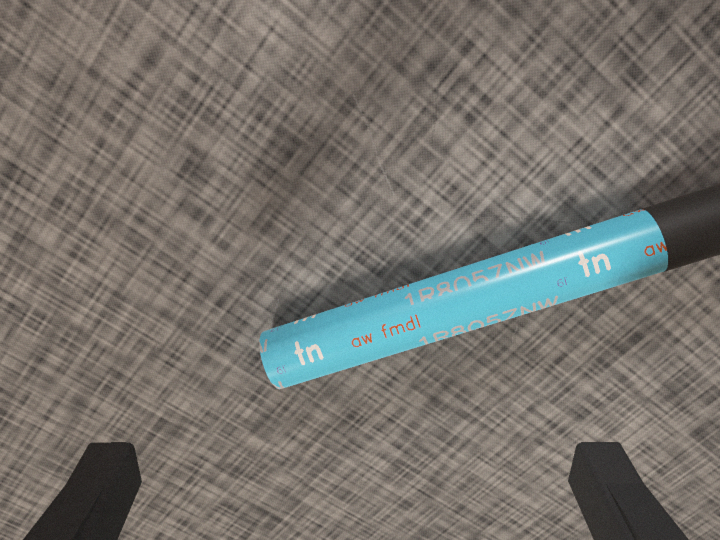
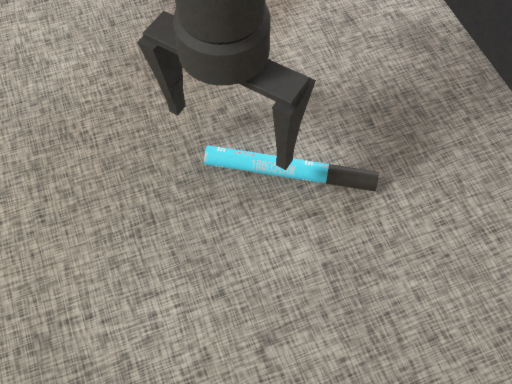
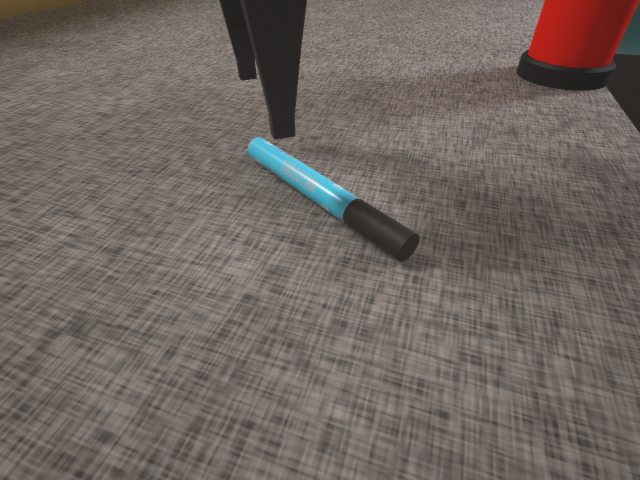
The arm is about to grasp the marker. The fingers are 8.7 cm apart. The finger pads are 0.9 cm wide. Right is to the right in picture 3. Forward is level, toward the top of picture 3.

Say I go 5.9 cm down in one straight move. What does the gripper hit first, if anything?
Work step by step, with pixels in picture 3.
Path of the gripper's tip: [262, 101] to [271, 184]
Height above the table: 4.9 cm to -1.1 cm
After 4.9 cm, a finger hits the table at [294, 205].
Answer: The table
